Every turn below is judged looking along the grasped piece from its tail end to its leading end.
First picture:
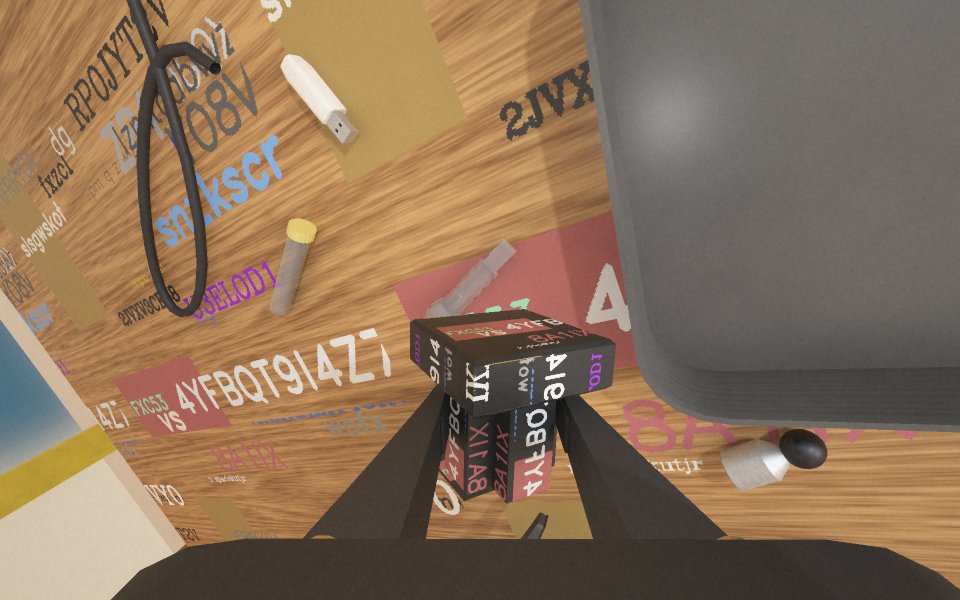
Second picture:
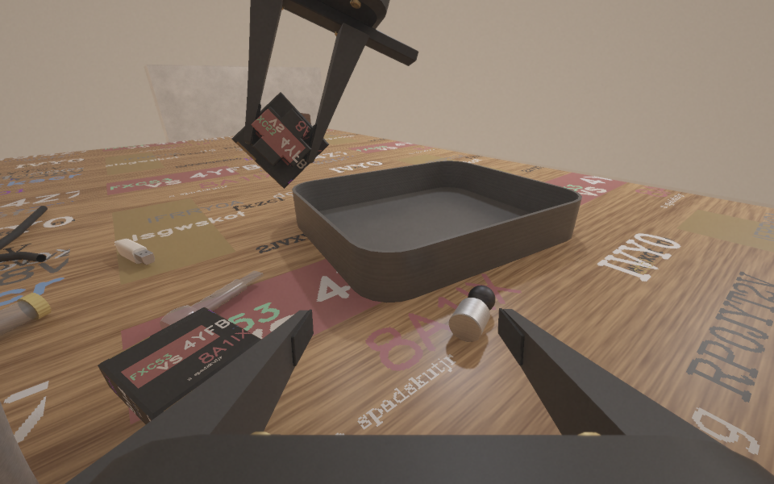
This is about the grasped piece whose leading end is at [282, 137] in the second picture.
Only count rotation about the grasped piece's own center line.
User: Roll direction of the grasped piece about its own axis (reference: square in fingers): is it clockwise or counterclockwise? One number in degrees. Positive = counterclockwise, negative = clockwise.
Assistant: 29.9

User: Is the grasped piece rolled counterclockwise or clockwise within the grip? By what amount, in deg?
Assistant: counterclockwise, 29.9 degrees

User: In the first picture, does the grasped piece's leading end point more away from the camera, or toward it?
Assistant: away
